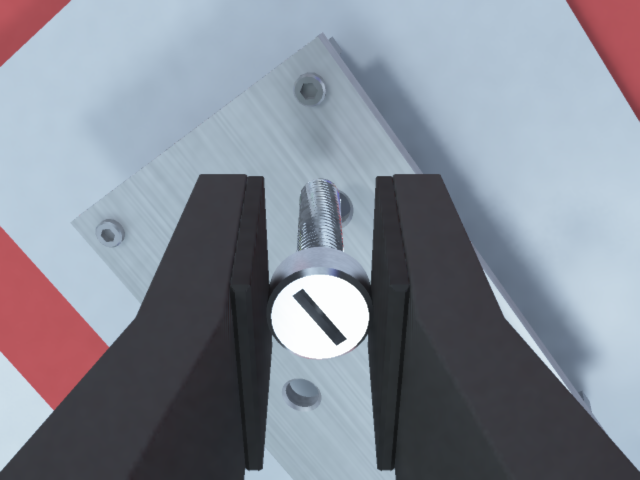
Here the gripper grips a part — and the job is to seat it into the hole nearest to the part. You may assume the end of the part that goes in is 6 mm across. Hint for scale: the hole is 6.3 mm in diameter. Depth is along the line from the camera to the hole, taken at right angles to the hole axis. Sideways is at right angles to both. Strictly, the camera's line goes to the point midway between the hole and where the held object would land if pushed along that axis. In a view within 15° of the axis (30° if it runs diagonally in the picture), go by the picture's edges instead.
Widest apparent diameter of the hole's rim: 39 px
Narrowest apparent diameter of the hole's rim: 35 px
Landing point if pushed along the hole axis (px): [330, 176]
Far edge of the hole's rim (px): [322, 224]
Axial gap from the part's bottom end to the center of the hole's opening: 9 mm
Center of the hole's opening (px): [330, 209]

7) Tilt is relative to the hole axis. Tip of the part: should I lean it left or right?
Right.

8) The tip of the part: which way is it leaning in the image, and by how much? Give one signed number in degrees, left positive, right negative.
10°

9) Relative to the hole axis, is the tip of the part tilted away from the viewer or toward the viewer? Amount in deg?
5° away

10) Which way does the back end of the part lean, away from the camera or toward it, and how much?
Toward the camera, 5 degrees.
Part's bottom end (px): [319, 196]
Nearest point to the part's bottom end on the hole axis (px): [319, 231]
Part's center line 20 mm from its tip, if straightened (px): [287, 257]

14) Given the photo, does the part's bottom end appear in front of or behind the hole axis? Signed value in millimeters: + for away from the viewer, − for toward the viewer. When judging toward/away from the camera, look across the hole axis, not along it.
-5

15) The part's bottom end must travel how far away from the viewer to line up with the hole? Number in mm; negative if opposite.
5
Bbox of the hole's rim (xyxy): [311, 191, 349, 226]
